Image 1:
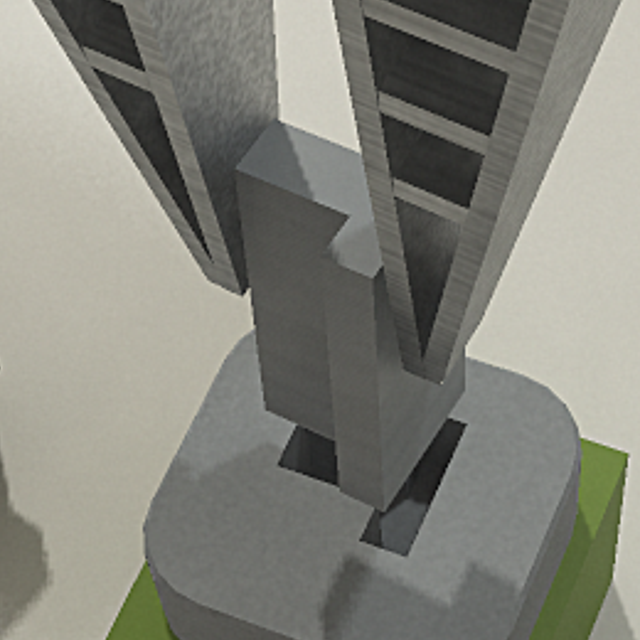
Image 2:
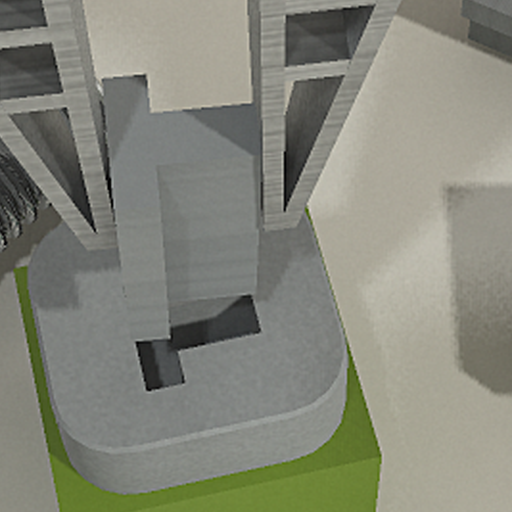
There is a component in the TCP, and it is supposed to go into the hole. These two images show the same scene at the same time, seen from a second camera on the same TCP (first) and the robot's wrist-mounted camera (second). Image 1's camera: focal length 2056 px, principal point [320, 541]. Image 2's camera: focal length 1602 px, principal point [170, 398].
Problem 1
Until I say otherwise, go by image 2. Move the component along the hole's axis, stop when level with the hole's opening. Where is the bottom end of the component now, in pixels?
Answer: [194, 318]

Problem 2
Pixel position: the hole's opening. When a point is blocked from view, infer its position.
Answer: [195, 324]

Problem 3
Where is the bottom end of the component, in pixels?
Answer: [189, 277]

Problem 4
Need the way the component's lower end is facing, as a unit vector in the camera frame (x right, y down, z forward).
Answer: [0.03, 0.36, 0.93]

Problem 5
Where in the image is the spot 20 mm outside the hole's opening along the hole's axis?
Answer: [184, 234]

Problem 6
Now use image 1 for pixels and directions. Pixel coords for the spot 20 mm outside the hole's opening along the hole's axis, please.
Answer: [350, 349]

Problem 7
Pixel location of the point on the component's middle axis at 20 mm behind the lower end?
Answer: [342, 272]

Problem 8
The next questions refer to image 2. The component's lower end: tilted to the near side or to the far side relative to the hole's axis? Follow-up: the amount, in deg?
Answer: 5° to the far side

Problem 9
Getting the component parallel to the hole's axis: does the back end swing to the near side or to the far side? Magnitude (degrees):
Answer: 5° to the far side

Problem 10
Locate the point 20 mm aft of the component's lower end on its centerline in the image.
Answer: [185, 192]

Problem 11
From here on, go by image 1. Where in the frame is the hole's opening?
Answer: [362, 464]

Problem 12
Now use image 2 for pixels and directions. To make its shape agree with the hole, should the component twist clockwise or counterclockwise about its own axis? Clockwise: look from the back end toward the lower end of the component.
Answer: counterclockwise

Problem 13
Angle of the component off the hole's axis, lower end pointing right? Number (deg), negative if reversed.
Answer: -2

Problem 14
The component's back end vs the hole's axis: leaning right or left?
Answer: right

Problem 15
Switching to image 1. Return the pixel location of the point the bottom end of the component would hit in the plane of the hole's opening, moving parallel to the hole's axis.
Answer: [358, 470]

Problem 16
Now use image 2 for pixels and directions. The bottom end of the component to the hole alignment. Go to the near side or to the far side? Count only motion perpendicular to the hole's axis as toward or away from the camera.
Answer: near side

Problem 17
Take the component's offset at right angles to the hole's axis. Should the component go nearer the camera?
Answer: Yes

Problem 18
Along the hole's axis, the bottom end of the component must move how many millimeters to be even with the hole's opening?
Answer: 9.7 mm

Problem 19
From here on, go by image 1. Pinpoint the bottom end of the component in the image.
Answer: [352, 418]

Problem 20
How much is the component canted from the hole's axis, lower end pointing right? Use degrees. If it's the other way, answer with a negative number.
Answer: -2

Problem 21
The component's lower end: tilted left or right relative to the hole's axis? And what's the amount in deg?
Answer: 2° left
